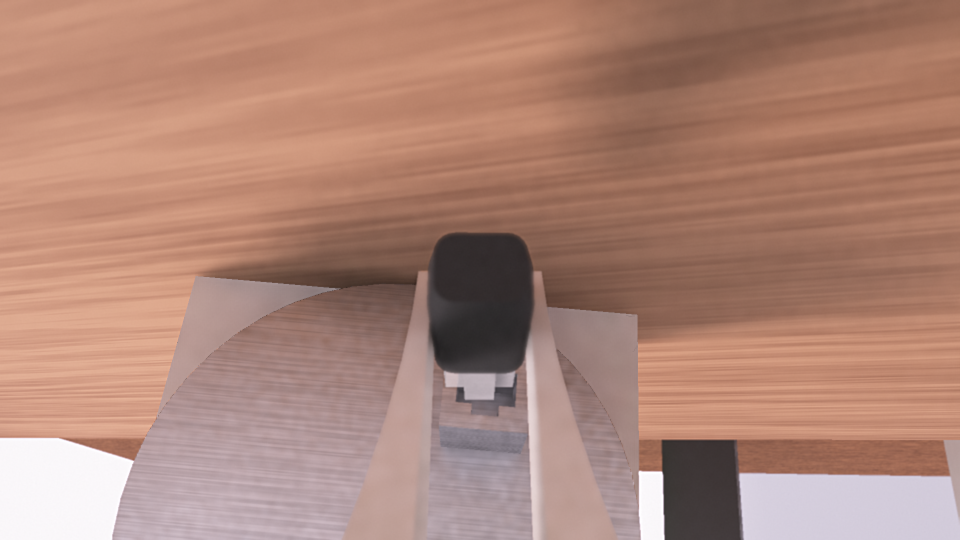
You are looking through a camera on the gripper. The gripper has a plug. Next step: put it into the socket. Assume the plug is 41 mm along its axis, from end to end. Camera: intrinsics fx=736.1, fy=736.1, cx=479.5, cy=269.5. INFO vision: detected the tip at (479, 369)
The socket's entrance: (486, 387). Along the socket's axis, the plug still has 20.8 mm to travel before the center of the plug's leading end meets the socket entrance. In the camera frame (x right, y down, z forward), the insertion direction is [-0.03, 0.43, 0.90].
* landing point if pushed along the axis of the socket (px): (476, 401)

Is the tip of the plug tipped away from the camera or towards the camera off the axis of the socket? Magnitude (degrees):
0°

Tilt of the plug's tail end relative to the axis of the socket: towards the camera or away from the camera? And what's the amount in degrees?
0°

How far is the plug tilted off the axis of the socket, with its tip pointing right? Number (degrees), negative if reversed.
1

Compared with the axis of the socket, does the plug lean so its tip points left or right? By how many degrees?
1° right

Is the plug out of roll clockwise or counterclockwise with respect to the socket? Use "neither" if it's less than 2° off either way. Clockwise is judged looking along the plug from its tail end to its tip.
counterclockwise

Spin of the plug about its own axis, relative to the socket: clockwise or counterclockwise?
counterclockwise

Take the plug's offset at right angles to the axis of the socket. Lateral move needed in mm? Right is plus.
1.8 mm

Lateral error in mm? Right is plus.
-1.8 mm
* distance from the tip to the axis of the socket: 3.6 mm
